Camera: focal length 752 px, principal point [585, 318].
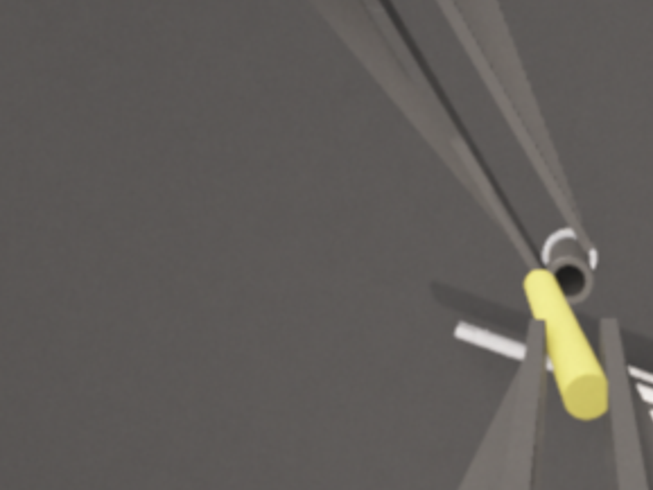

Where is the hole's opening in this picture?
[568, 280]

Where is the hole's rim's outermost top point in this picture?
[568, 264]

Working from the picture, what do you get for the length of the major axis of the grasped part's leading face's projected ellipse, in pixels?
30 px

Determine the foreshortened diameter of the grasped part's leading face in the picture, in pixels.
29 px

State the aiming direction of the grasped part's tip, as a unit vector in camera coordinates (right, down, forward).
[-0.15, -0.27, 0.95]

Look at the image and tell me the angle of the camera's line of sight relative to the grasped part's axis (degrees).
14°

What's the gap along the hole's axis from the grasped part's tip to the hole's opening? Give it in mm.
Can't tell exactly when looking along the axis: probably 0 to 12 mm. A look from the side would settle it.

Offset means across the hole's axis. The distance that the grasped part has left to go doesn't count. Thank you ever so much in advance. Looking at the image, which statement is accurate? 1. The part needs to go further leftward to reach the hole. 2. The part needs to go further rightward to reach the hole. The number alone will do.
2

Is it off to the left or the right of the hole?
left

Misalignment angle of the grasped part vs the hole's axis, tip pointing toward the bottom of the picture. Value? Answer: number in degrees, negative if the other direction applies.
0

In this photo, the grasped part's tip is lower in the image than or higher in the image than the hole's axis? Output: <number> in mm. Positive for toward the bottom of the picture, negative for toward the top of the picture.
-1

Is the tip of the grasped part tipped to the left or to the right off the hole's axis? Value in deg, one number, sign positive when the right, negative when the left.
-8

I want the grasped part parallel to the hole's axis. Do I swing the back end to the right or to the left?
Left
